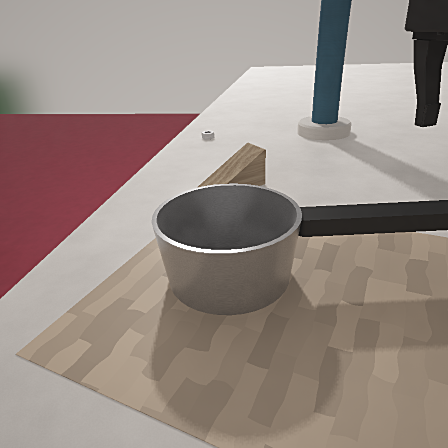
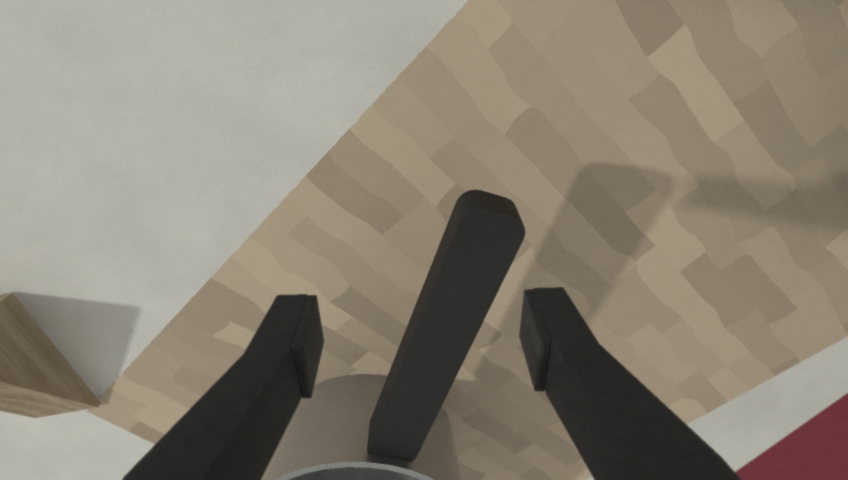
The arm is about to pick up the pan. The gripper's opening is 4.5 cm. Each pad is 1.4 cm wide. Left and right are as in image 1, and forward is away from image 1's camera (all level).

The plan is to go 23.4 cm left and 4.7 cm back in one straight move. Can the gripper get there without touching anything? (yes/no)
yes
